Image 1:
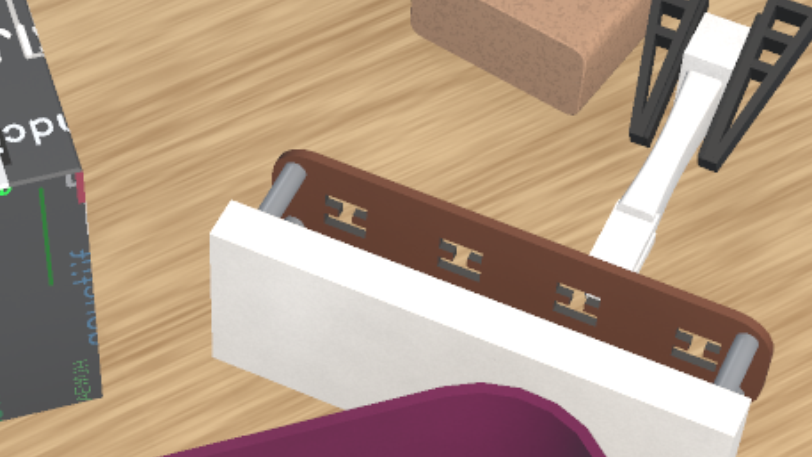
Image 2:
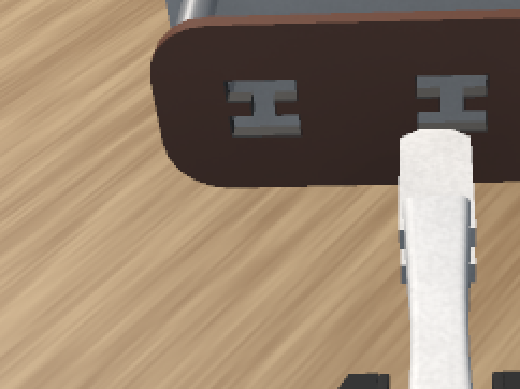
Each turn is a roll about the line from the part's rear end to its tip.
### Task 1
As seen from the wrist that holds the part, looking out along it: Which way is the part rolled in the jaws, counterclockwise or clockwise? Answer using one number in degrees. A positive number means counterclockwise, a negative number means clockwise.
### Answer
0
